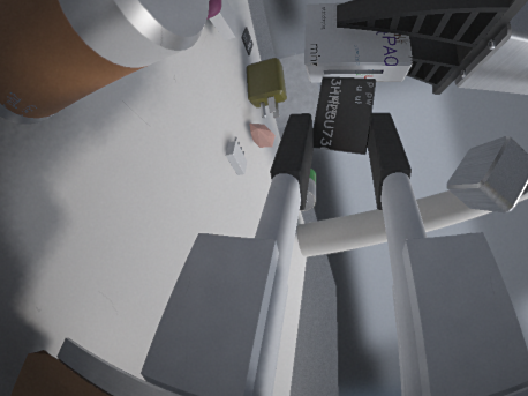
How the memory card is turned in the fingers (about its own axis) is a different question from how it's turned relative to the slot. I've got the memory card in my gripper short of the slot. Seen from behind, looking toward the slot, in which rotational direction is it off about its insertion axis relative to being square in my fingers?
Counter-clockwise

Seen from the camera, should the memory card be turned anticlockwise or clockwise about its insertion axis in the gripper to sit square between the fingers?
Clockwise

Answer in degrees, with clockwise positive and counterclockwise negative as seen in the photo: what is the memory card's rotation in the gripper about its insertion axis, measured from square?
-17°

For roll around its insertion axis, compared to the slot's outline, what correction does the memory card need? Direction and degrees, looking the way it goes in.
Clockwise 16°

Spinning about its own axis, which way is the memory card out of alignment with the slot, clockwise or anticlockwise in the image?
It's out anticlockwise.

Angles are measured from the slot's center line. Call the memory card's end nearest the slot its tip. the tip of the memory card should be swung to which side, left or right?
left

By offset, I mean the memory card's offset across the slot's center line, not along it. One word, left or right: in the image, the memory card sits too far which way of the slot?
left

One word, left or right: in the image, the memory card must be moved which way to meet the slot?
right
